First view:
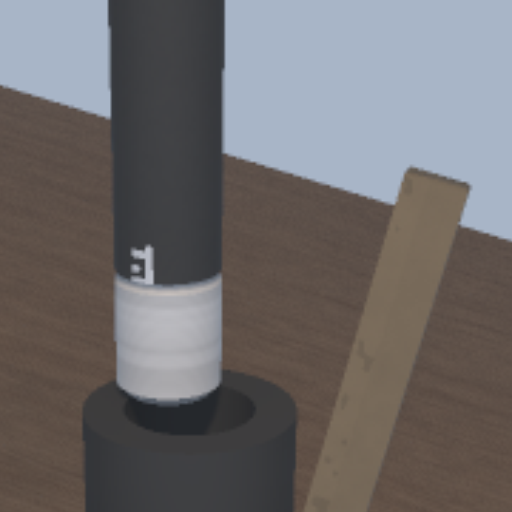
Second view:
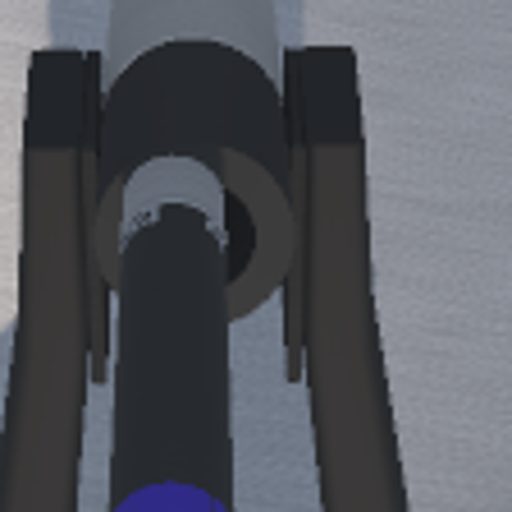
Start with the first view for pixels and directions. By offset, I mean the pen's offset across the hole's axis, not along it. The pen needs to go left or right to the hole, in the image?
Right
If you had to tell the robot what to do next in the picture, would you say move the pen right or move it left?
I'd say move it right.
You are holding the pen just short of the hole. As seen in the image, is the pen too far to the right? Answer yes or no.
No
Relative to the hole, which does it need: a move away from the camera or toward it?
toward
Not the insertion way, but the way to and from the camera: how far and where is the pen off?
4.1 mm too far from the camera
